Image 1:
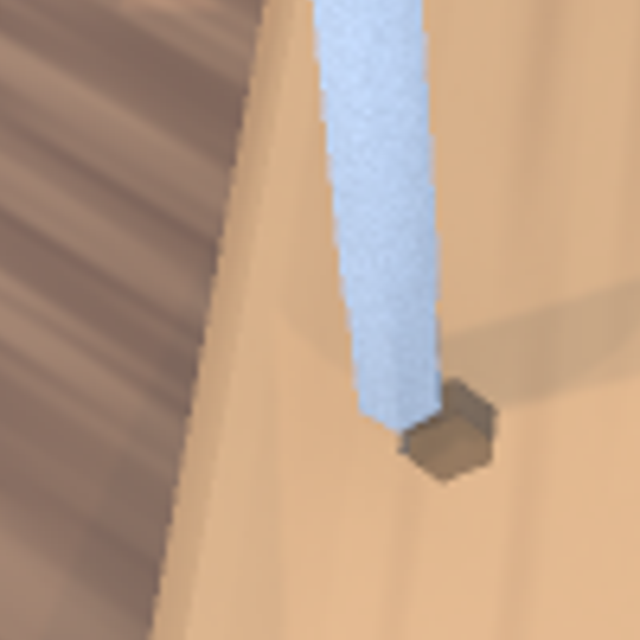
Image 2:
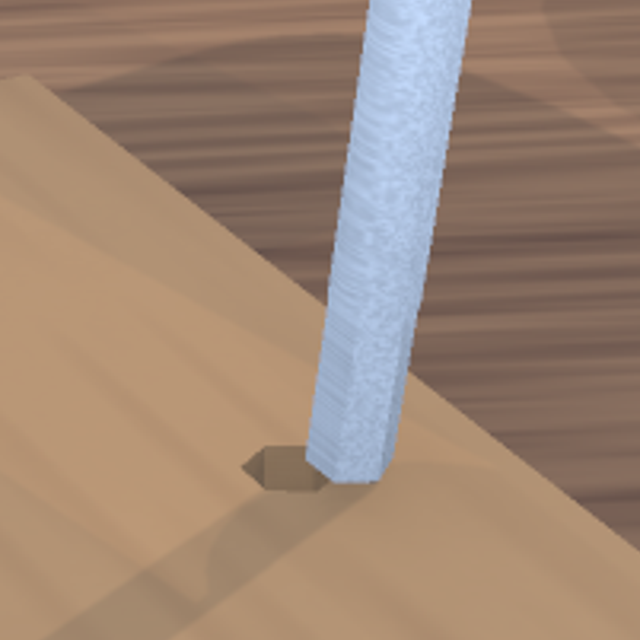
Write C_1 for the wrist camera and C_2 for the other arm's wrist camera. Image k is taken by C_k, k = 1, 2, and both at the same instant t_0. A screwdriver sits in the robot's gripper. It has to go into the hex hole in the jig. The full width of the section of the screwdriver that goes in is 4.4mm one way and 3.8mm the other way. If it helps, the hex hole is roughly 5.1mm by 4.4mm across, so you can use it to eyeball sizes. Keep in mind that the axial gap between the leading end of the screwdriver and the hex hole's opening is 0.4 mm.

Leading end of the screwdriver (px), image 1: (399, 391)
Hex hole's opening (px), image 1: (448, 429)
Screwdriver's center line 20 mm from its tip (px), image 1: (381, 170)
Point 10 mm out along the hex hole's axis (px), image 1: (438, 352)
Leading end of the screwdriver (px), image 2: (348, 462)
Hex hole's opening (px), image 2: (291, 468)
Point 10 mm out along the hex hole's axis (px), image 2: (300, 292)
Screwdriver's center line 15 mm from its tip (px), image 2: (387, 210)
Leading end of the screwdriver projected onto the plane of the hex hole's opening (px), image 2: (348, 469)
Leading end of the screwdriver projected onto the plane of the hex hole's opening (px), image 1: (400, 394)
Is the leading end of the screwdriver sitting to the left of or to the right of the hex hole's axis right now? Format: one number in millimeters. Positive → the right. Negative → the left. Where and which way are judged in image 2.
+2.8
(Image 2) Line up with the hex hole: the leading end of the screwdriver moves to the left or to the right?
Left
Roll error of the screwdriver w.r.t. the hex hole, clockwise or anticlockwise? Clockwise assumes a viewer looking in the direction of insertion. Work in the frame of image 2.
Anticlockwise
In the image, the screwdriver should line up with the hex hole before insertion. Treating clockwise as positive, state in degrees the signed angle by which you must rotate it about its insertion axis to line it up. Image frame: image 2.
+9°
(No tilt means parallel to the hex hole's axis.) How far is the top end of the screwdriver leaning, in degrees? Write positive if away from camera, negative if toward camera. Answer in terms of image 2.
-6°
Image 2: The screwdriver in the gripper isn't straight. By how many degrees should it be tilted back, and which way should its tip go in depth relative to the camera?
6°, tip toward the camera
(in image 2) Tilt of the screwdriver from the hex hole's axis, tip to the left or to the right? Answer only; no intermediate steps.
Left
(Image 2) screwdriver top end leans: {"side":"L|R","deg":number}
{"side":"R","deg":4}
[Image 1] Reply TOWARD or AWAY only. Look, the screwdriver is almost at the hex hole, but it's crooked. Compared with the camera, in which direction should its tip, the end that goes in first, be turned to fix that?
AWAY
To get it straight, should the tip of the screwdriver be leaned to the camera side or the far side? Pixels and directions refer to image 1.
Lean it 7° to the far side.
